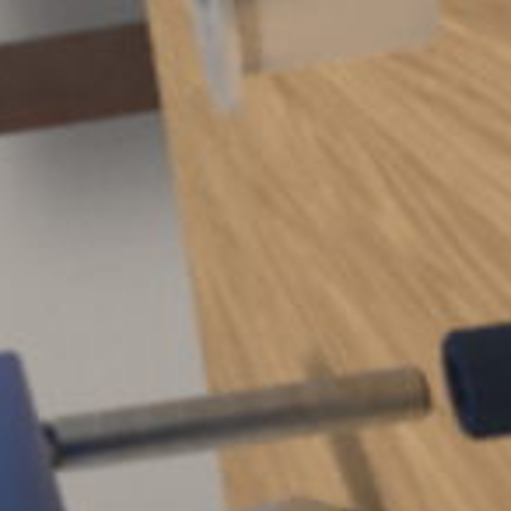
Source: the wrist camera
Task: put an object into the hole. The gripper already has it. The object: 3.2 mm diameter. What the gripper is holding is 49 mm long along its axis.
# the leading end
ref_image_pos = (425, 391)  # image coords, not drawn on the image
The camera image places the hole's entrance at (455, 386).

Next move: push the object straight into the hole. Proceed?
Yes. It's lined up and straight, so push it straight in.
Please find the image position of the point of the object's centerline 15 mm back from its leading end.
(171, 428)
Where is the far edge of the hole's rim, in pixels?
(449, 387)
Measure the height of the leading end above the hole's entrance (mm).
1.8
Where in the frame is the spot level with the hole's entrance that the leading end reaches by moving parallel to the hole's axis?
(455, 386)
